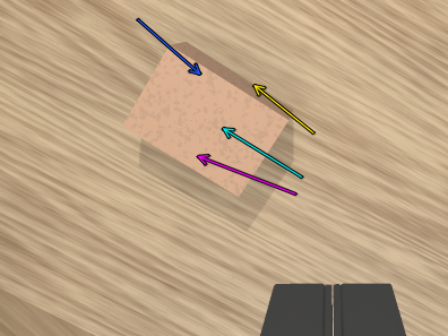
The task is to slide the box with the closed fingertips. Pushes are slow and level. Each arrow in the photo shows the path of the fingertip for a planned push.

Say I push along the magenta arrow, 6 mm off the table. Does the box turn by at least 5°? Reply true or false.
true

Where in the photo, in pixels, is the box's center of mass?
(211, 117)

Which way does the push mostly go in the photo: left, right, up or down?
left

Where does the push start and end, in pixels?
From (295, 194) to (198, 156)
